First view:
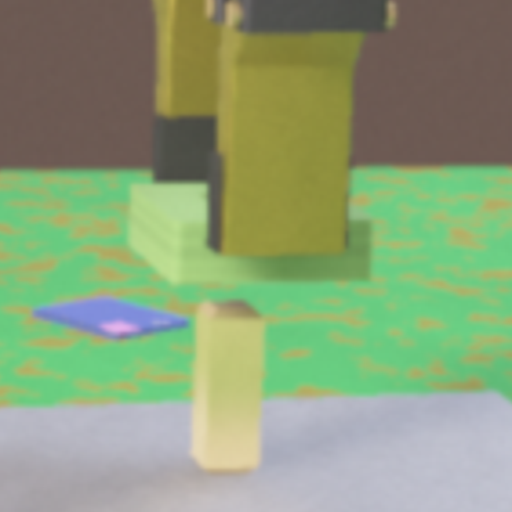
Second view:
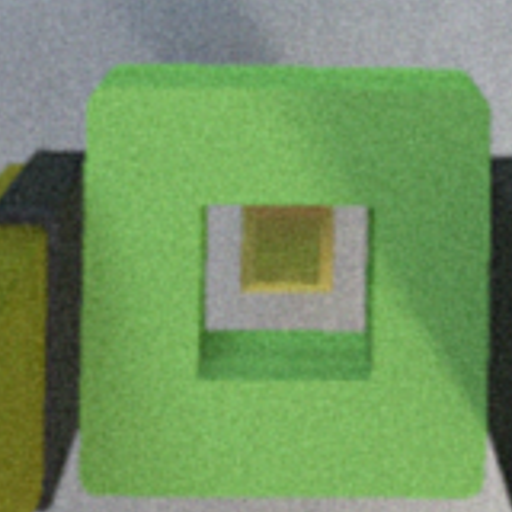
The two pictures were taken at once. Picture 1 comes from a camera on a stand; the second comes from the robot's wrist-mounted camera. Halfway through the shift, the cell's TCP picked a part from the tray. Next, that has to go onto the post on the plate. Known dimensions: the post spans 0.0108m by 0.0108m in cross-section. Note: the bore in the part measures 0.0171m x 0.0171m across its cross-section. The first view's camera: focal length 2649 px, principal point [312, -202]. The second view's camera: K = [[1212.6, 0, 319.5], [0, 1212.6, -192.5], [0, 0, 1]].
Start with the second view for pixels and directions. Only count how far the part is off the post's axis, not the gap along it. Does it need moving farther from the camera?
Yes.
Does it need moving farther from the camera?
Yes.
